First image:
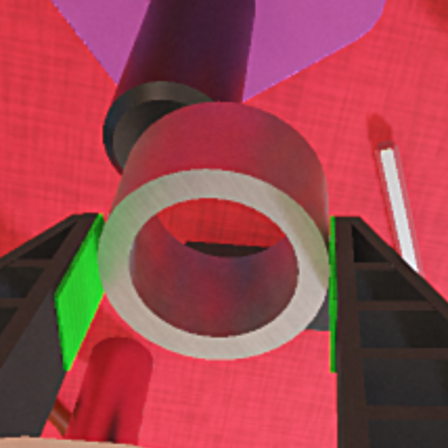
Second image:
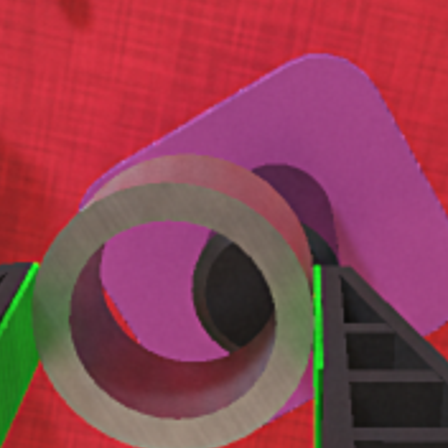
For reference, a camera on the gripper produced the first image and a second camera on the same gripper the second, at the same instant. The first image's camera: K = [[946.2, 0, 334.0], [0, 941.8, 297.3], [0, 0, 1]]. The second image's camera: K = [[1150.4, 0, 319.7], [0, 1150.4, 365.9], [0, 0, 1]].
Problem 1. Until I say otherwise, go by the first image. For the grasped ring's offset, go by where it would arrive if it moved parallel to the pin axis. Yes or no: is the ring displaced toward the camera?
No

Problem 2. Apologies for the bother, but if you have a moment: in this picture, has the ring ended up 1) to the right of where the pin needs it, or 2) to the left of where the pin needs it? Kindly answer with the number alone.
1

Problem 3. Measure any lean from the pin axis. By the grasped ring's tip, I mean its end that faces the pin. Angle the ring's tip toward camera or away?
toward

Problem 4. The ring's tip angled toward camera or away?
away

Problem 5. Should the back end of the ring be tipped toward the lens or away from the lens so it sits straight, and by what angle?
Away from the lens, 2°
